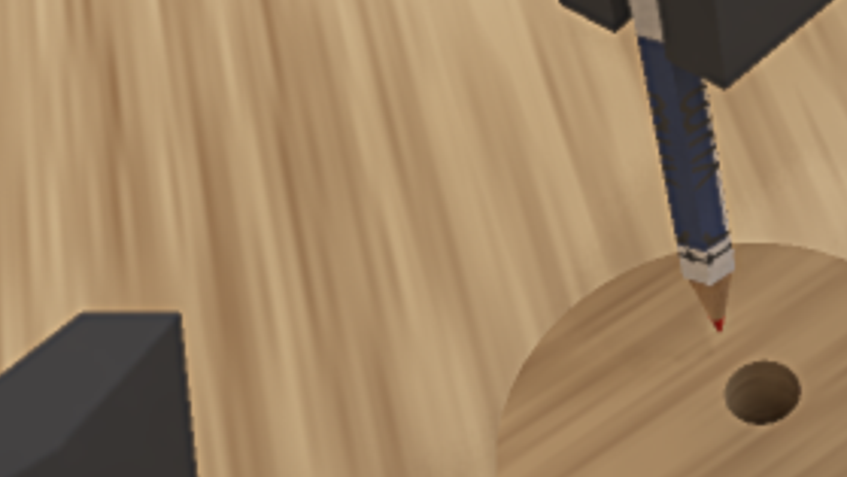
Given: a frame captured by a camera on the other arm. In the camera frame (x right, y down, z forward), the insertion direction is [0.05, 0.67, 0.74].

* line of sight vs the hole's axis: 34.4 degrees
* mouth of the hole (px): (762, 392)
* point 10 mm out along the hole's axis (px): (756, 344)
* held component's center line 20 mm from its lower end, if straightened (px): (702, 225)
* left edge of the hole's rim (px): (724, 398)
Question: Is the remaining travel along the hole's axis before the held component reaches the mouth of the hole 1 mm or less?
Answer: no
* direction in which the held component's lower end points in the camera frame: [0.06, 0.67, 0.74]
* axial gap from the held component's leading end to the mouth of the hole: 5.9 mm
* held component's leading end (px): (719, 329)
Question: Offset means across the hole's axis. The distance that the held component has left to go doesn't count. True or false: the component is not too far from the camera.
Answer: False
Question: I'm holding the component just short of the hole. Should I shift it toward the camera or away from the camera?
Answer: I should shift it toward the camera.
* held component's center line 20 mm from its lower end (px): (701, 224)
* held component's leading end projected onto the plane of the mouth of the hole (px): (724, 357)
